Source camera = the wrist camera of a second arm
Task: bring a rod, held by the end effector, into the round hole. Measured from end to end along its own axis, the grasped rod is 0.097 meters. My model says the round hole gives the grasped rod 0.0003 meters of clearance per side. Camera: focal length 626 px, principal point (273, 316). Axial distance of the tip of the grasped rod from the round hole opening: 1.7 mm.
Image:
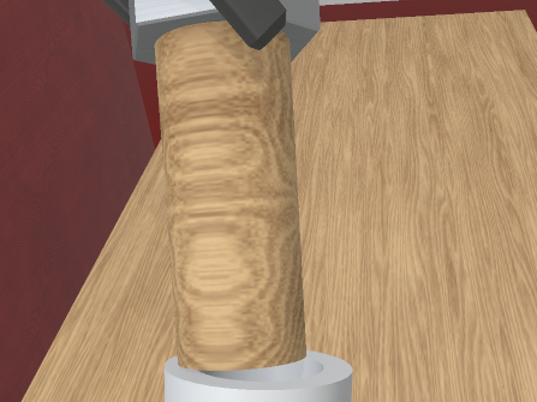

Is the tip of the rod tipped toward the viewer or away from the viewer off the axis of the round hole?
toward
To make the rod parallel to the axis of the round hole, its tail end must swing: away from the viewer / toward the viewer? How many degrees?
4° toward
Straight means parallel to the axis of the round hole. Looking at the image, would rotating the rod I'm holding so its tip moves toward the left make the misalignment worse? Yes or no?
No
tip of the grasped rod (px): (242, 358)
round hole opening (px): (258, 364)
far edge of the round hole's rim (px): (258, 351)
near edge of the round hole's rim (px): (259, 381)
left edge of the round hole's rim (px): (193, 363)
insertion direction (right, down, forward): [-0.03, 0.99, 0.15]
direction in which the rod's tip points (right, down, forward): [0.06, 0.99, 0.10]
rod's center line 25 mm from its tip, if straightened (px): (244, 254)
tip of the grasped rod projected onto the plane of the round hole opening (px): (242, 365)
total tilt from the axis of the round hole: 6°
